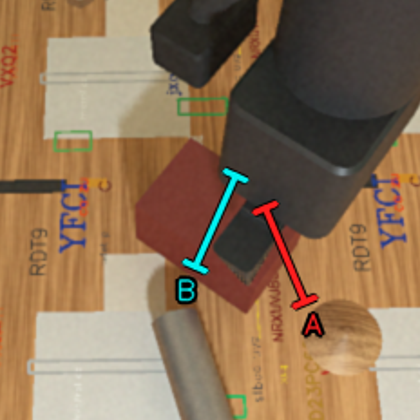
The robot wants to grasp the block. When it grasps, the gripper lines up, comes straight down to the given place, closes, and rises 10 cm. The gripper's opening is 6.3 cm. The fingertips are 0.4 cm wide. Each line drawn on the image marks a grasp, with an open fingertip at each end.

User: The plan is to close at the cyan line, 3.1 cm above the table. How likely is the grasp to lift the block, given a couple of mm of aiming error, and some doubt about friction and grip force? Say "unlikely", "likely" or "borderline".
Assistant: likely
